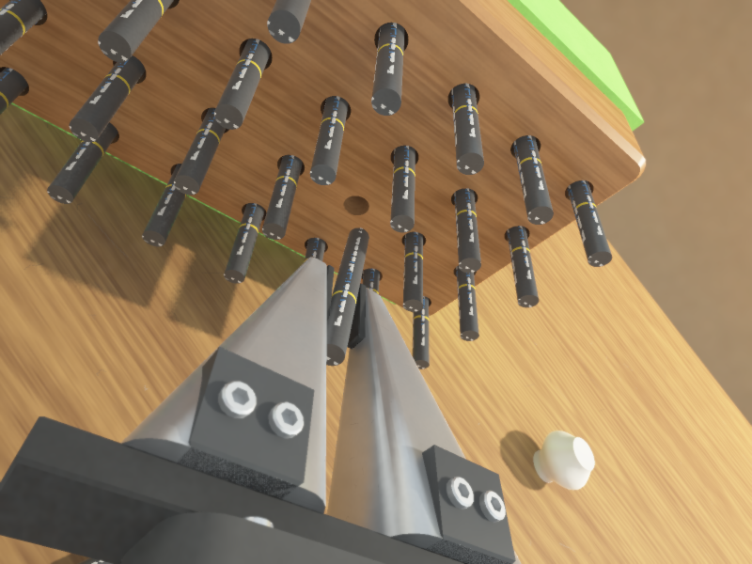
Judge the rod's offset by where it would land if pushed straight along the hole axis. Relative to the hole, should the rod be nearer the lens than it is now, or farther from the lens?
Farther

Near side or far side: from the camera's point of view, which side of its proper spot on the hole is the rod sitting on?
Near side

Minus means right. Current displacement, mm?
-1.9 mm

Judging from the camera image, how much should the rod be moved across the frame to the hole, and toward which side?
1.9 mm toward the left

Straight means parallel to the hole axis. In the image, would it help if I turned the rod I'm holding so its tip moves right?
No

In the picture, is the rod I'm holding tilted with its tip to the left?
No

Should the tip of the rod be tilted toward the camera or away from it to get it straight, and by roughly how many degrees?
Toward the camera, 15.6°
